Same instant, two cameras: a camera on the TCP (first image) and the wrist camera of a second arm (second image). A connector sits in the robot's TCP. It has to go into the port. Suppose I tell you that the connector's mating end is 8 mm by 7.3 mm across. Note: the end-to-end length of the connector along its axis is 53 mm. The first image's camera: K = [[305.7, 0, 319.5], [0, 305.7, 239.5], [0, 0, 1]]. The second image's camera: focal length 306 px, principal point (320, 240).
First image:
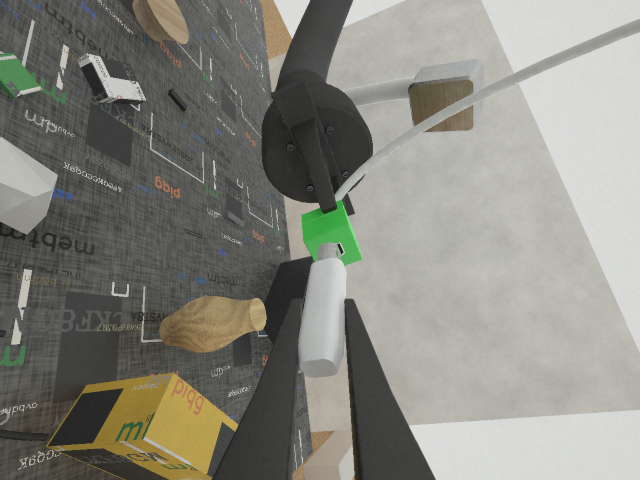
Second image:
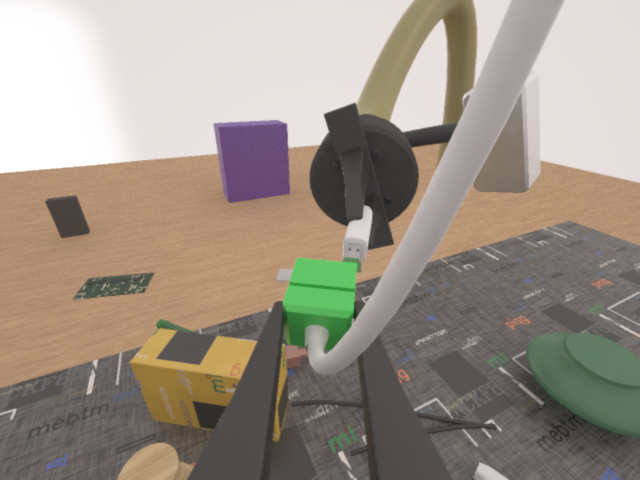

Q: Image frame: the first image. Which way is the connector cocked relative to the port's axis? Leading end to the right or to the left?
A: right
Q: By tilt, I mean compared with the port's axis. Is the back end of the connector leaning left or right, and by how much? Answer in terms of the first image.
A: Left, 10°
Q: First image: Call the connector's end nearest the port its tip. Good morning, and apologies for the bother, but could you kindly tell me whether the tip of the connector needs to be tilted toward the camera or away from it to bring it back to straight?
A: Toward
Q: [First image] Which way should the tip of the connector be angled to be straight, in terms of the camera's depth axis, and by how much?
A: Toward the camera, 2°
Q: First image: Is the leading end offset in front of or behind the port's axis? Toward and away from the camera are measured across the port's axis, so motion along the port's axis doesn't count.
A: in front
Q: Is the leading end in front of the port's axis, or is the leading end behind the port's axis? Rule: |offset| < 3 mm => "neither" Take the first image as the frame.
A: in front
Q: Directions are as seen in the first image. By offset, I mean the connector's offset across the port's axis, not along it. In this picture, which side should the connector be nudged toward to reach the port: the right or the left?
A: It should be nudged toward the right.
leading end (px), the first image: (330, 250)
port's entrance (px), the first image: (334, 250)
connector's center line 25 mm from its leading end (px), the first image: (326, 293)
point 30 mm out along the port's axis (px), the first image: (344, 299)
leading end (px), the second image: (351, 264)
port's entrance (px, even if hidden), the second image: (326, 280)
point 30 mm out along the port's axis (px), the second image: (334, 234)
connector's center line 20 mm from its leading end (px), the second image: (356, 241)
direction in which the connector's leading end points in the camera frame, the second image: [-0.21, 0.46, -0.86]
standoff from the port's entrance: 10.0 mm
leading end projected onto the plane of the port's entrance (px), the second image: (349, 282)
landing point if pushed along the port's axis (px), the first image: (327, 236)
